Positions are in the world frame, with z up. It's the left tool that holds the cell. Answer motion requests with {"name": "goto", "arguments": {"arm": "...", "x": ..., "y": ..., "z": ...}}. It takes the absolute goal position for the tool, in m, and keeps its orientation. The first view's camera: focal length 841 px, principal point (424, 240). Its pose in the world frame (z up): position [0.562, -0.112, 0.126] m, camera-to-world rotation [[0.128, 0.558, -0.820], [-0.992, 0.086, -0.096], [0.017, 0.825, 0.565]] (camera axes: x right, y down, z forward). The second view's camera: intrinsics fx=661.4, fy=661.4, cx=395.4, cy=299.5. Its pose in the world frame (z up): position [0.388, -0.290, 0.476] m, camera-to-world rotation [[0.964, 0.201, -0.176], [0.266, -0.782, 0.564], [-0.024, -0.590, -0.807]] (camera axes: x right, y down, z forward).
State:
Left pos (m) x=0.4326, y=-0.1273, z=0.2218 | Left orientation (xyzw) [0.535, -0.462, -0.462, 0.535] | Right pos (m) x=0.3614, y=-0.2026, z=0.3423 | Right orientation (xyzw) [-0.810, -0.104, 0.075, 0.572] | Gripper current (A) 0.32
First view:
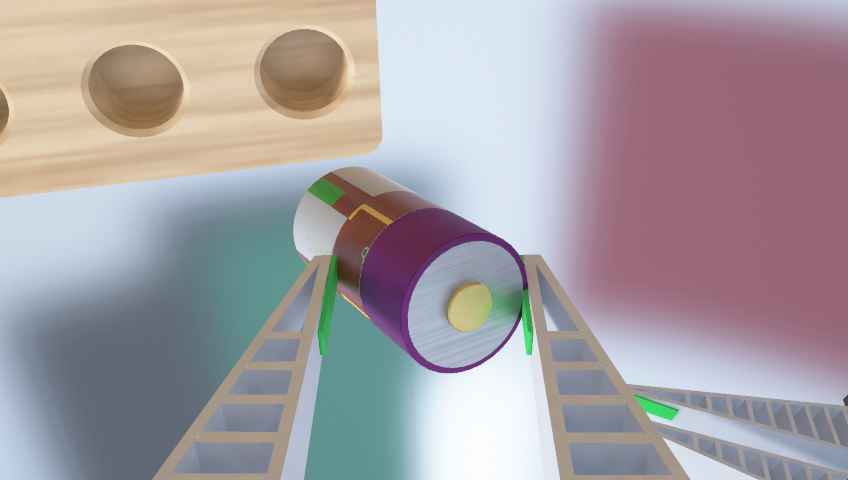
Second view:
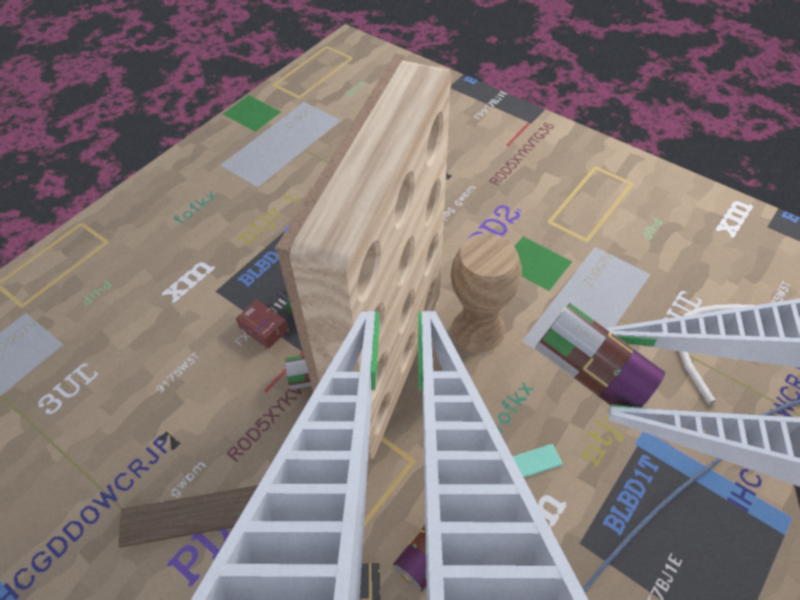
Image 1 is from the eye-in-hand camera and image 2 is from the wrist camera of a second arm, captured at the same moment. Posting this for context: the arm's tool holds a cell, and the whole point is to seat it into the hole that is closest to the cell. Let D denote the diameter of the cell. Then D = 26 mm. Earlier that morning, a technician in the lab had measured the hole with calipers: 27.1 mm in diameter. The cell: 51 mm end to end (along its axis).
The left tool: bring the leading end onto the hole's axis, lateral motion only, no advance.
{"name": "goto", "arguments": {"arm": "left", "x": 0.4327, "y": -0.1260, "z": 0.2230}}
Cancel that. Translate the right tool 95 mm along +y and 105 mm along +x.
{"name": "goto", "arguments": {"arm": "right", "x": 0.4664, "y": -0.1076, "z": 0.3423}}
